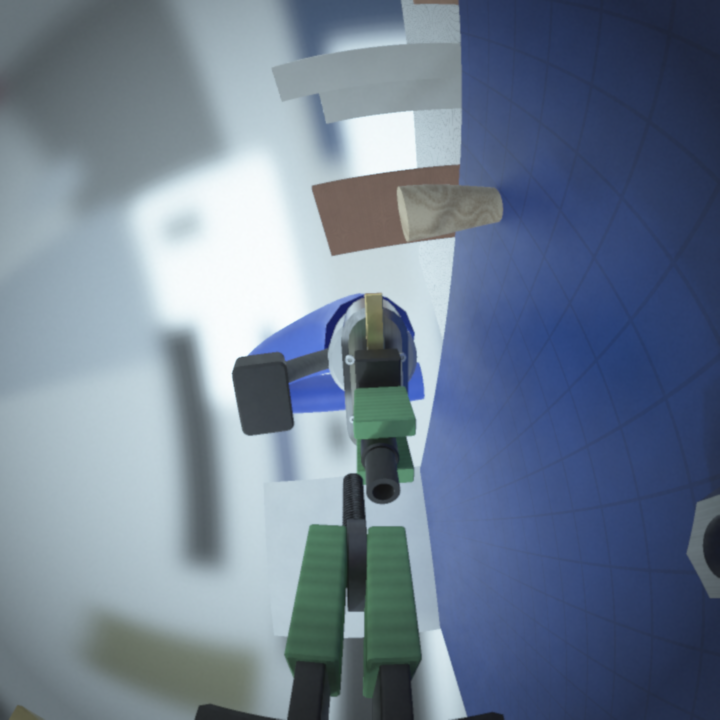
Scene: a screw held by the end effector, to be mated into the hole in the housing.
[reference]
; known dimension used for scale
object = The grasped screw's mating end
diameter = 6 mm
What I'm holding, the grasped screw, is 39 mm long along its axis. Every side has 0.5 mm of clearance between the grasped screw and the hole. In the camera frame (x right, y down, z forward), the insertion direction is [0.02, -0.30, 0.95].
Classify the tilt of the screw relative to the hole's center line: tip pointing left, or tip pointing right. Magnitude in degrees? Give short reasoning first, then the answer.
Tip at (353, 480)
30 mm back along its center line: (355, 563)
If it were straight, that would be at (350, 563)
The difference has a component of 4.6 px right
At about 4.68 px/mm, that's 4.6 / 4.68 = 1.0 mm
Its rear end leans asin(1.0 / 30) = 2° that way, so its tip points left
=> 2° left
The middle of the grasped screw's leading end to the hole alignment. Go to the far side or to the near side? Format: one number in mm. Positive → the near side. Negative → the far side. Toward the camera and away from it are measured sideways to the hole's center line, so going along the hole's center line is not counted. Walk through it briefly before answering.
Tip at (353, 480), hole at (383, 492)
Gap along the axis ≈ 2.9 mm
Pushed straight in, it lands at (353, 474)
Its miss has a component of 19.1 px to the near side
Scale that way ≈ 2.54 px/mm
Offset = 19.1 / 2.54 = 7.5 mm
=> -7.5
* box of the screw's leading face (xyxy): [342, 472, 363, 487]
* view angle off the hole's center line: 41°
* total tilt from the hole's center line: 2°
